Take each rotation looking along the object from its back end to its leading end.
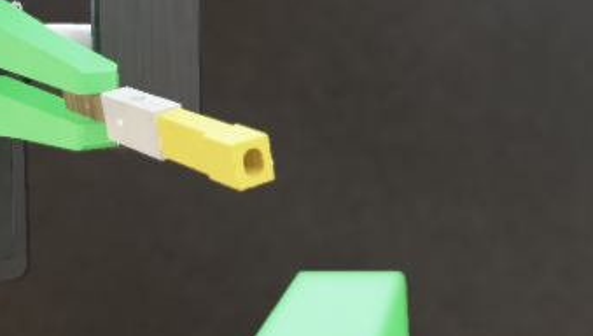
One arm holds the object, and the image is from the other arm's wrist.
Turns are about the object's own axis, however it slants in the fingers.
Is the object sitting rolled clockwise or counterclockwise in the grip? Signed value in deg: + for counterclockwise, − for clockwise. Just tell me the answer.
-9.5
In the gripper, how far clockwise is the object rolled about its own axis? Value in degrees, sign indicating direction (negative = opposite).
9.5
